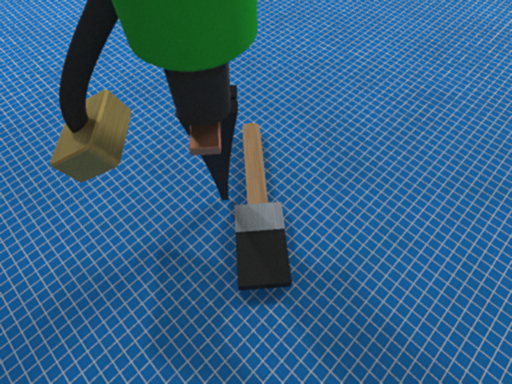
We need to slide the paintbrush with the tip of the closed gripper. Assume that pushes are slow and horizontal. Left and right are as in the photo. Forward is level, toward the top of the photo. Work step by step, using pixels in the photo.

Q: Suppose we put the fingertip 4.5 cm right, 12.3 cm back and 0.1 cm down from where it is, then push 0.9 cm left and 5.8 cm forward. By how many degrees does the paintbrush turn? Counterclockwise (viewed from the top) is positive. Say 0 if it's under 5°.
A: Center of mass: (258, 208)
Path: (279, 342) to (264, 263)
Looking along the push, its line passes 0.3 cm left of the center of mass.
That leaves almost no lever to turn it.
Answer: 0
